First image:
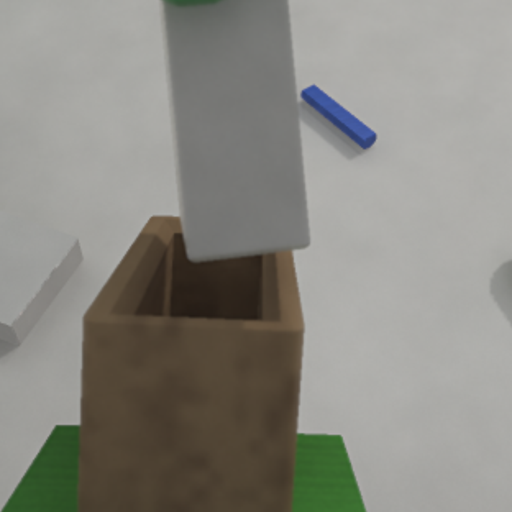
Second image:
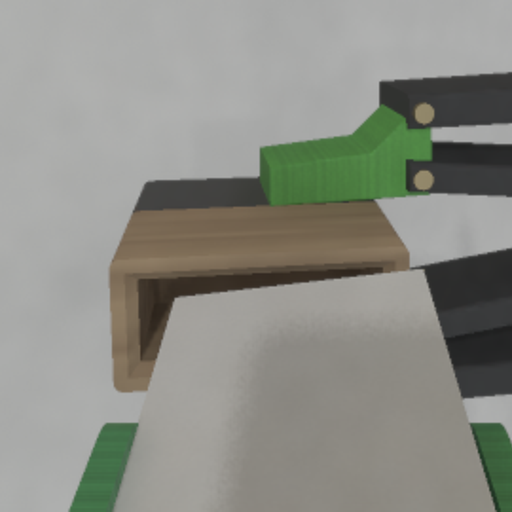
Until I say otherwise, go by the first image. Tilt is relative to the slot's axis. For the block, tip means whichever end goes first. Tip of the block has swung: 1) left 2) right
2
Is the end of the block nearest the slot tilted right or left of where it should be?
right
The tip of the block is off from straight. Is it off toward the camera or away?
toward
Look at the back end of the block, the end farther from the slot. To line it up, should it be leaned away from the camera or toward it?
Toward it
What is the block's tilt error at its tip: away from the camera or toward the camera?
The tip is off by 6° toward the camera.
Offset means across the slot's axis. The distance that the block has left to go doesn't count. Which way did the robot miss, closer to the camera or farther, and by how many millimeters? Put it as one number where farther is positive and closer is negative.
-7 mm
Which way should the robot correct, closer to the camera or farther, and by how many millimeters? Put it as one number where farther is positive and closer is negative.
+7 mm
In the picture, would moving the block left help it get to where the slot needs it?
Yes
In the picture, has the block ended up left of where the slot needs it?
No
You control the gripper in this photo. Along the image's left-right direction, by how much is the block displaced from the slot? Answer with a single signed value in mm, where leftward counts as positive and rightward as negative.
-3 mm
